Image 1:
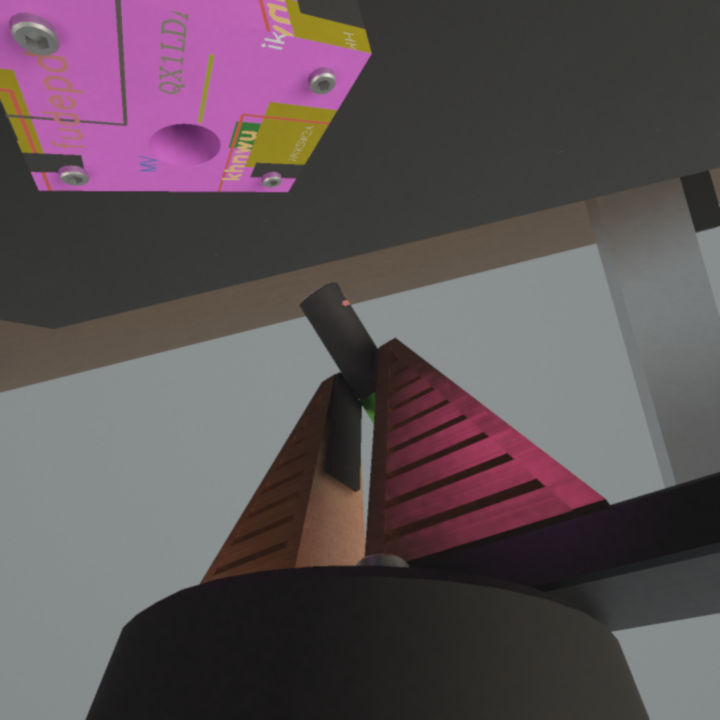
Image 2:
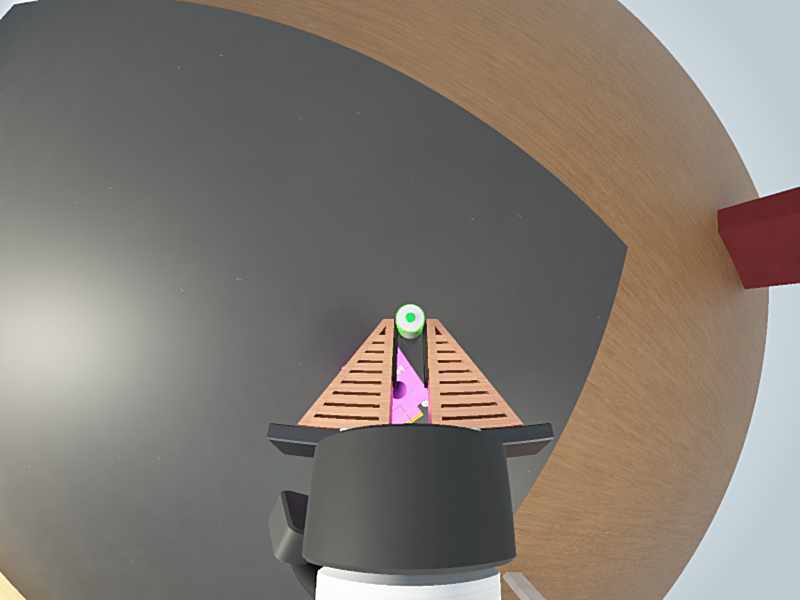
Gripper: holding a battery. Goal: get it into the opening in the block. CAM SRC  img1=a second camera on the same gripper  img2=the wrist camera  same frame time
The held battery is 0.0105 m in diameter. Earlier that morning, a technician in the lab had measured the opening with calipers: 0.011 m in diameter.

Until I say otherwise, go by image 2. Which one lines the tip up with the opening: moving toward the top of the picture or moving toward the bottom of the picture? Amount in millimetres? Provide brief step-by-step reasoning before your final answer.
Tip at [410, 335], opening at [397, 390]
Gap along the axis ≈ 22.0 mm
Pushed straight in, it lands at [400, 333]
Its miss has a component of 57.0 px toward the top of the picture
Scale that way ≈ 1.74 px/mm
Offset = 57.0 / 1.74 = 32.8 mm
Answer: down, 32.8 mm
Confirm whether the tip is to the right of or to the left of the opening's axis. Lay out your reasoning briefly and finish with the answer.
Tip at [410, 335], opening at [397, 390]
Gap along the axis ≈ 22.0 mm
Pushed straight in, it lands at [400, 333]
Its miss has a component of 3.0 px right
Scale that way ≈ 1.73 px/mm
Offset = 3.0 / 1.73 = 1.7 mm
Answer: right
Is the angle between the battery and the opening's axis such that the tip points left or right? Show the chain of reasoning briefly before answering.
Tip at [410, 335]
30 mm back along its center line: [410, 324]
If it were straight, that would be at [428, 338]
The difference has a component of 17.3 px left
At about 2.4 px/mm, that's 17.3 / 2.4 = 7.2 mm
Its back end leans asin(7.2 / 30) = 14° that way, so its tip points right
Answer: right
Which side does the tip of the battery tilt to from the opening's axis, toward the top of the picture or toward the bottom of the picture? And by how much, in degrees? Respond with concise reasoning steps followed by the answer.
Tip at [410, 335]
30 mm back along its center line: [410, 324]
If it were straight, that would be at [428, 338]
The difference has a component of 13.9 px toward the top of the picture
At about 2.49 px/mm, that's 13.9 / 2.49 = 5.6 mm
Its back end leans asin(5.6 / 30) = 11° that way, so its tip points toward the bottom of the picture
Answer: down, 11°
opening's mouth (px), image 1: [186, 146]
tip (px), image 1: [317, 293]
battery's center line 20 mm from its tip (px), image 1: [362, 364]
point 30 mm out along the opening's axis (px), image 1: [231, 323]
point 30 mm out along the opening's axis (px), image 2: [410, 403]
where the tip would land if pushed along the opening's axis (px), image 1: [294, 204]
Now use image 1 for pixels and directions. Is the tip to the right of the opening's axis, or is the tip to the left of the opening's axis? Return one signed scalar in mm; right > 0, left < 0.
17.3
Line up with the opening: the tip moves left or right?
left
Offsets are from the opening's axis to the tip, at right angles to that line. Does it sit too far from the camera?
Yes.
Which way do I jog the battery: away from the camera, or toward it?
toward
